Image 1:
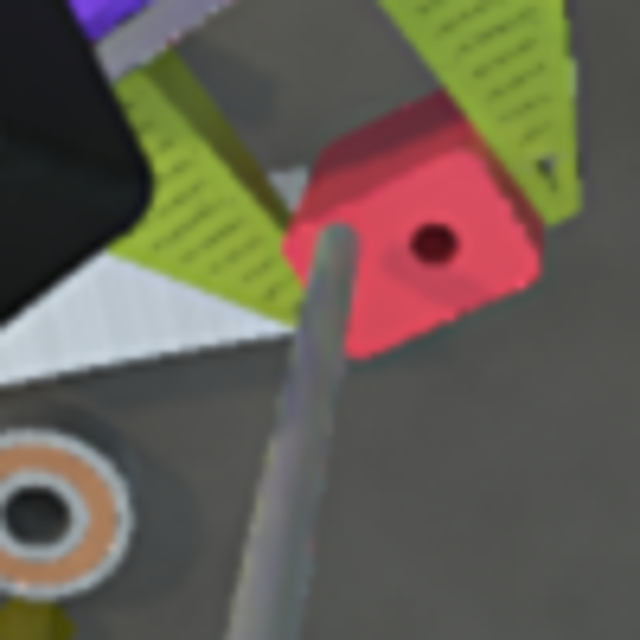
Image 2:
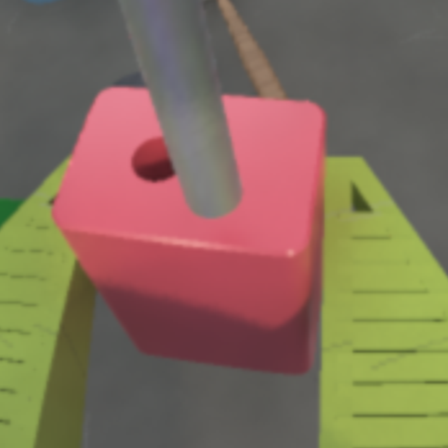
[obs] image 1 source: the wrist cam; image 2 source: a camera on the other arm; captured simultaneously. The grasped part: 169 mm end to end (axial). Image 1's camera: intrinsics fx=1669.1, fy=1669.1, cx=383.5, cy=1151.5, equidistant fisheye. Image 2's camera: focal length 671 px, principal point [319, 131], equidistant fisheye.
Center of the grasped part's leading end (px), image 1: [339, 242]
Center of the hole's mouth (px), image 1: [435, 244]
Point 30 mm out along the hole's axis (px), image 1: [416, 341]
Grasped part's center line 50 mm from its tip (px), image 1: [302, 427]
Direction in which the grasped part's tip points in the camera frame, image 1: [0.05, -0.78, 0.62]
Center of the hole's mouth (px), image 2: [158, 158]
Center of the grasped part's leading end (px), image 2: [214, 193]
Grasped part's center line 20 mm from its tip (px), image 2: [168, 27]
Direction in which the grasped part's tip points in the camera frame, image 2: [0.04, 0.64, 0.77]
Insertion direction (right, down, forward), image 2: [0.00, 0.62, 0.78]
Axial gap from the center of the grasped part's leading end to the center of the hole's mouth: 5.7 mm
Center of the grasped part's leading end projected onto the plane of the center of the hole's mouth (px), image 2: [221, 225]
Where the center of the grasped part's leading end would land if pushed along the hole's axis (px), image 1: [345, 226]

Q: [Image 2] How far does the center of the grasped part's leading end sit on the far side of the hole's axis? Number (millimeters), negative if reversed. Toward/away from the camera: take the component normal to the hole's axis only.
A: -10.1

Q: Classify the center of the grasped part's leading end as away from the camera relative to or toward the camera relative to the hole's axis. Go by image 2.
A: Toward

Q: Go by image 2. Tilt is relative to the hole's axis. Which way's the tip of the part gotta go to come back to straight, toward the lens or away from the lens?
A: Away

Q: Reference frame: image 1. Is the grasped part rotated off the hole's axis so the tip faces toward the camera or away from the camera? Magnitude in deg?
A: Away, 1 degree
